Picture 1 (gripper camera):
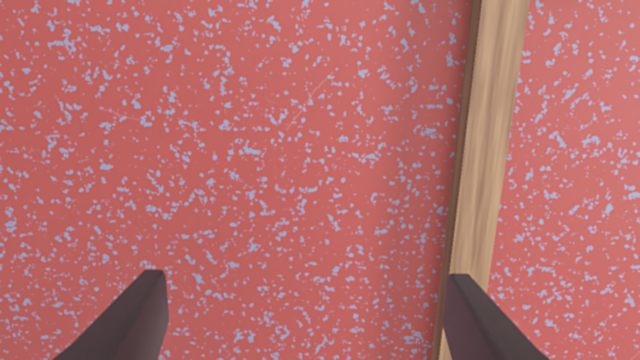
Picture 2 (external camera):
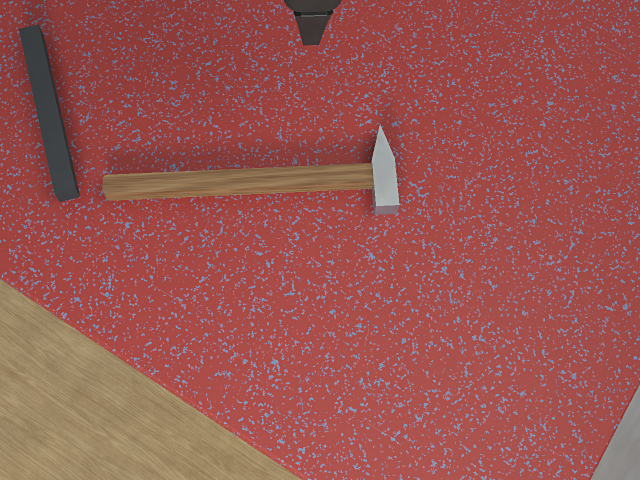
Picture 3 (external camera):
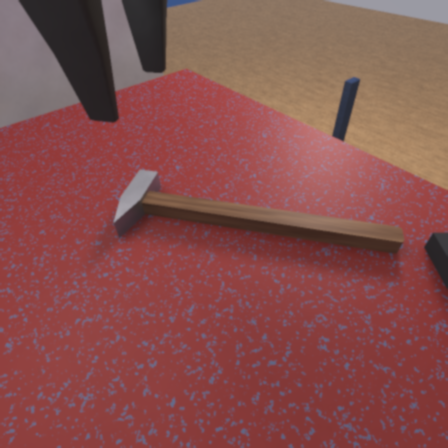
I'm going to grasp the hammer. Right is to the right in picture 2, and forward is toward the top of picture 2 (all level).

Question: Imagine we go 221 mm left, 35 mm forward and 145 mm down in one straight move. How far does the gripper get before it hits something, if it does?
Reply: All the way
